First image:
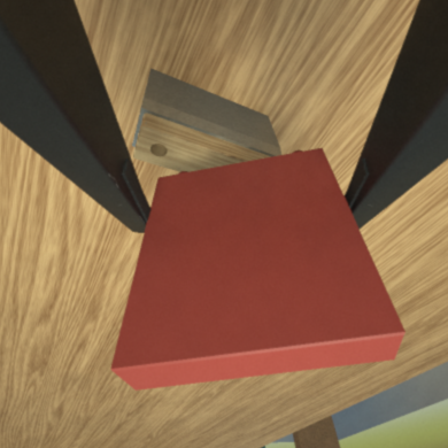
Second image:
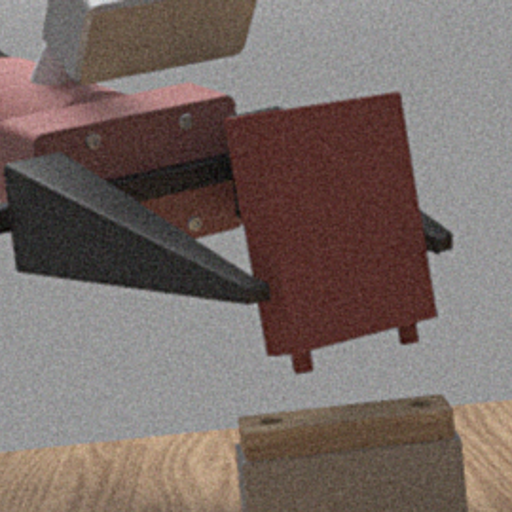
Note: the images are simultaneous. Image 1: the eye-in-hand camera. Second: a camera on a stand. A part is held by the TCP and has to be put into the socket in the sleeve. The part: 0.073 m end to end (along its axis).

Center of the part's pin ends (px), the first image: (240, 166)
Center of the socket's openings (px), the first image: (209, 166)
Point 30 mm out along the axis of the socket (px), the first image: (208, 223)
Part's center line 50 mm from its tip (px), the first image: (249, 275)
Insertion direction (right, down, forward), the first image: [-0.05, -0.81, 0.58]
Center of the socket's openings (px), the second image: (345, 412)
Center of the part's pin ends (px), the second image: (358, 357)
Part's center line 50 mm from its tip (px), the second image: (328, 185)
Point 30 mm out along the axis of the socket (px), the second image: (337, 309)
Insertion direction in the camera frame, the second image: [0.05, 0.95, 0.31]
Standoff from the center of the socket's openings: 11.6 mm
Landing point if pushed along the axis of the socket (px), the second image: (361, 396)
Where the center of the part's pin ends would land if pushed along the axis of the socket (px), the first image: (239, 146)
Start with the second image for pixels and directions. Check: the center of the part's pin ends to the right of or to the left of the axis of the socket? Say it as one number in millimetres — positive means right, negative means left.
+4.8
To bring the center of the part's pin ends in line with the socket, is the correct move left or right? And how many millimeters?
Left, 4.8 mm
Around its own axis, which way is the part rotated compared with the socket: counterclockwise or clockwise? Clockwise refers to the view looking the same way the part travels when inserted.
Counterclockwise
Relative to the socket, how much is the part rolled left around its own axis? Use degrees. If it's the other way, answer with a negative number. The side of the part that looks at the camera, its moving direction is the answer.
-35.6
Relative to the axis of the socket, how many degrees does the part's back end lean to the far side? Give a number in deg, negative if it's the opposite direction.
+8.7
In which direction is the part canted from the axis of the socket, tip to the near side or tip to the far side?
Near side
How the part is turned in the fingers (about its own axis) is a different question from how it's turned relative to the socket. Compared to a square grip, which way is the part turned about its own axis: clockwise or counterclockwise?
Counterclockwise
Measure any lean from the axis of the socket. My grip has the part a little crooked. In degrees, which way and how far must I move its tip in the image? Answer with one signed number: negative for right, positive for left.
5.6°
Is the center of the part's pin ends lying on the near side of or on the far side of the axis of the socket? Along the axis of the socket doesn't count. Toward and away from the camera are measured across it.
Far side
